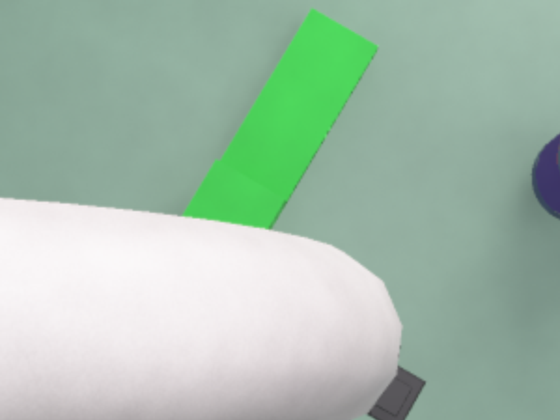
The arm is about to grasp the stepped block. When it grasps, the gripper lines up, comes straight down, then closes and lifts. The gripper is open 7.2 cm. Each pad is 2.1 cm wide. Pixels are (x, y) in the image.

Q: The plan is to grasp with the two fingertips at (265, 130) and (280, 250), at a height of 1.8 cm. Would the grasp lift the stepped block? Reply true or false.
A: false
